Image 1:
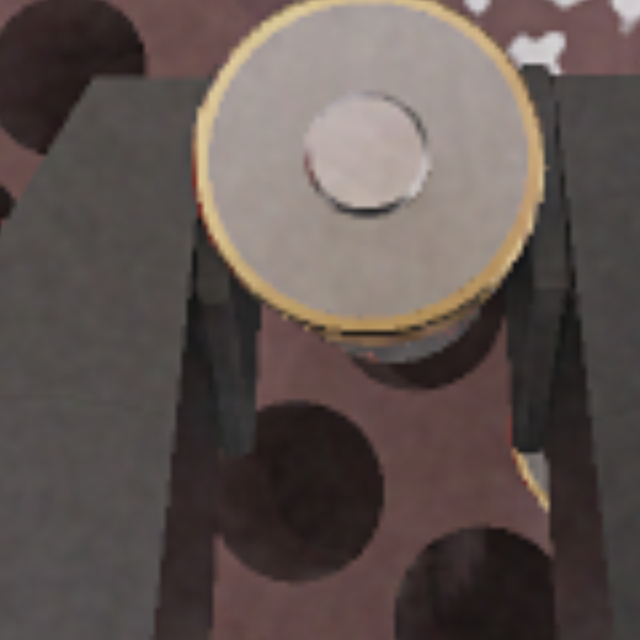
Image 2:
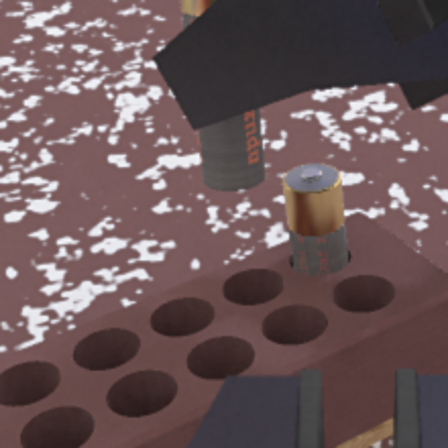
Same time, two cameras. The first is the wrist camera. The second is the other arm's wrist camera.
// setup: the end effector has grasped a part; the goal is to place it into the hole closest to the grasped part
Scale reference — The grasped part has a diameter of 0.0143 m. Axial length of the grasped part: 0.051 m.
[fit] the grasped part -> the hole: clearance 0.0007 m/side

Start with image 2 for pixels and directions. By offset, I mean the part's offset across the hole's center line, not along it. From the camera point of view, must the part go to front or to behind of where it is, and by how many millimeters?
To front, 1.9 mm

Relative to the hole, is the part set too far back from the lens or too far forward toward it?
Too far back from the lens, 1.9 mm.

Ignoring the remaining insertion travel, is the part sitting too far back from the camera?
Yes.

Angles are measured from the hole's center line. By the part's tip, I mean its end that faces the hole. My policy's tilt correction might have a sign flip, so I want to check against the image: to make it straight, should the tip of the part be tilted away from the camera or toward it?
The tip should be tilted away from the camera.

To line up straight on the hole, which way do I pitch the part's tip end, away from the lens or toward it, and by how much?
Away from the lens, 5°

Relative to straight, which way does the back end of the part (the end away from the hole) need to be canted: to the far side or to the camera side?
Camera side

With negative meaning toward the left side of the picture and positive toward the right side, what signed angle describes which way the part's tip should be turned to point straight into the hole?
+3°

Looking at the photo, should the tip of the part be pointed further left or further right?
It should be pointed further right.
